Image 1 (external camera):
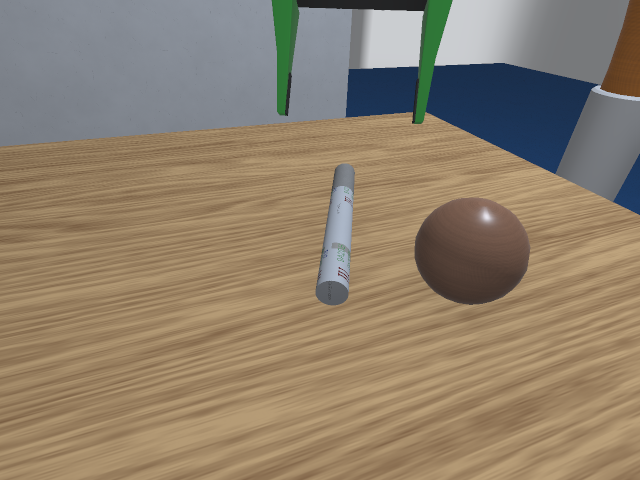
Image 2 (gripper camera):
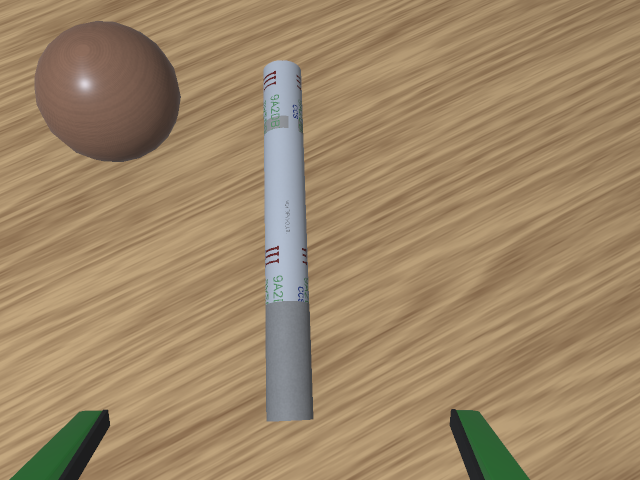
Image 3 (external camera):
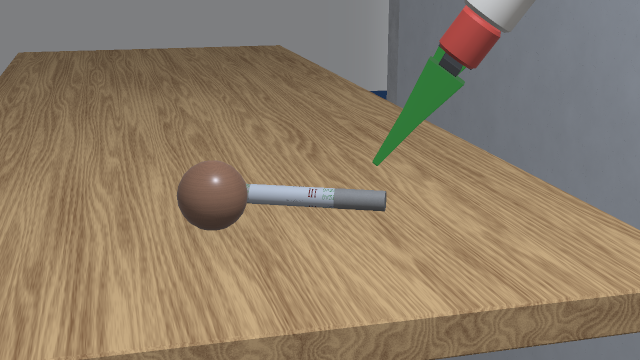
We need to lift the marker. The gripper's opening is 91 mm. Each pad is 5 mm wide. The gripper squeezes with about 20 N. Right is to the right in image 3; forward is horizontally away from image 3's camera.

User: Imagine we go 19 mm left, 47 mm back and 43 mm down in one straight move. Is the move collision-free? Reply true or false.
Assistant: false
